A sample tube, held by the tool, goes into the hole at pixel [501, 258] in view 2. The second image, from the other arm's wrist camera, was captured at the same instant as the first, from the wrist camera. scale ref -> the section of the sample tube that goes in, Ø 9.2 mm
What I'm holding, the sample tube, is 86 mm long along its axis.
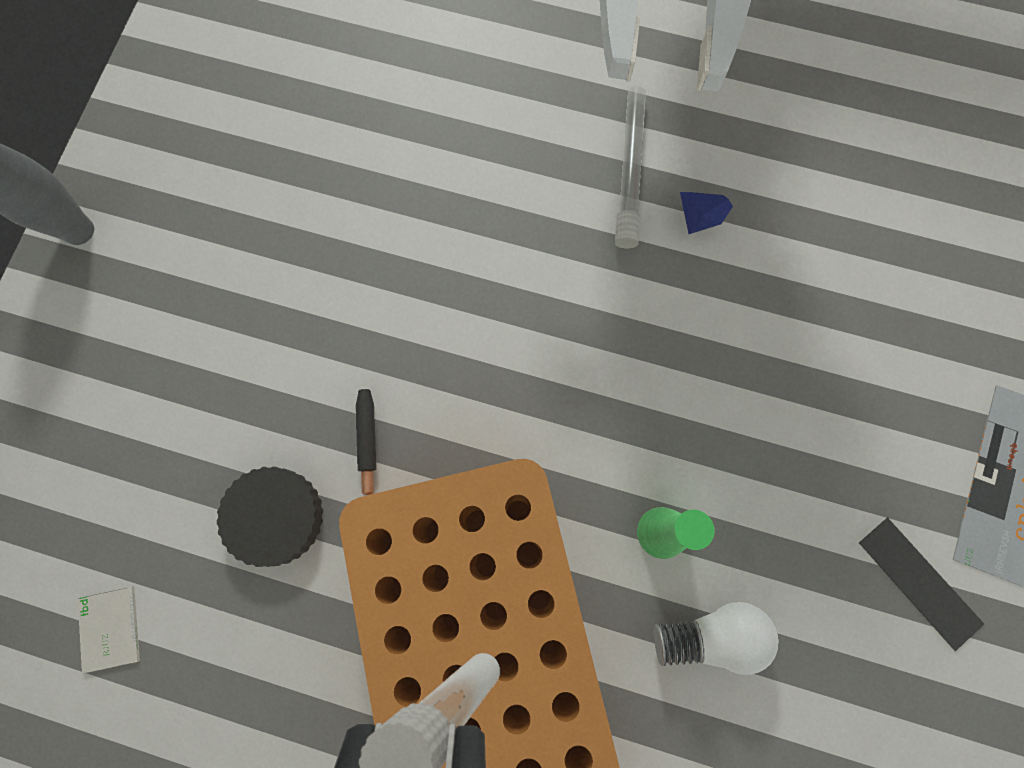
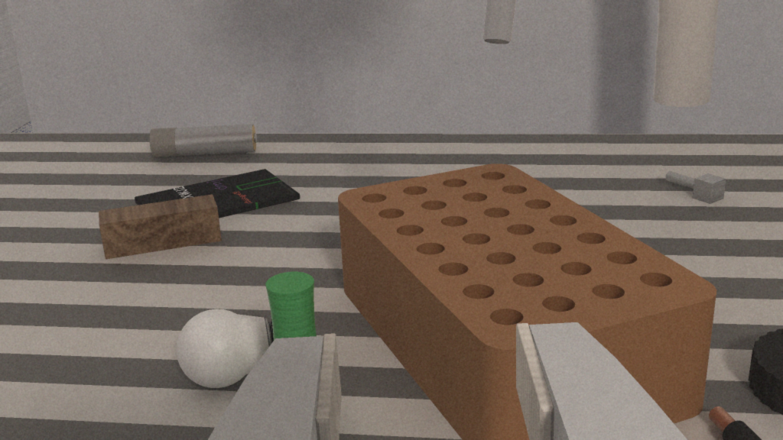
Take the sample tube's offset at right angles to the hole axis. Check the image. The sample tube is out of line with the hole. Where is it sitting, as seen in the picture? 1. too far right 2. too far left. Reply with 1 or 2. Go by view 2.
2

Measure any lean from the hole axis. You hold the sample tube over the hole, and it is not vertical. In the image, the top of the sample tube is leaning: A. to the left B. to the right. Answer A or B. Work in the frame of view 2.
B

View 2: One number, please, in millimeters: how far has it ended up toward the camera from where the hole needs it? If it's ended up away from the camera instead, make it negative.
-7 mm

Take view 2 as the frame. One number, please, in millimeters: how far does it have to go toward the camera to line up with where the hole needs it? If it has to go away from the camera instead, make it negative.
+7 mm
